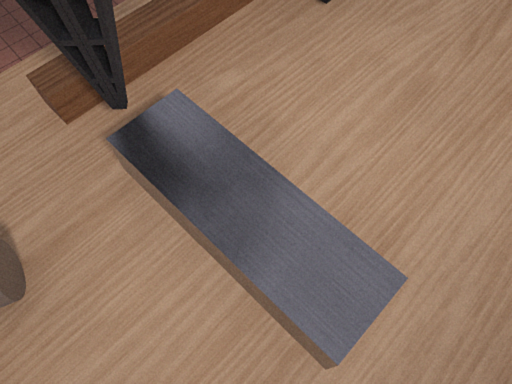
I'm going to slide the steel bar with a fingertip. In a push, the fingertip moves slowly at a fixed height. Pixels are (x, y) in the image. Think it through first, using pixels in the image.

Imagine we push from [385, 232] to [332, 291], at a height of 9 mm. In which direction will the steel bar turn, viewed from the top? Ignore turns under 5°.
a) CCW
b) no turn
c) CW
Center of mass: [243, 215]
Looking along the push, its line passes 50 mm left of the center of mass.
Pushing on the left turns it clockwise.
Answer: c
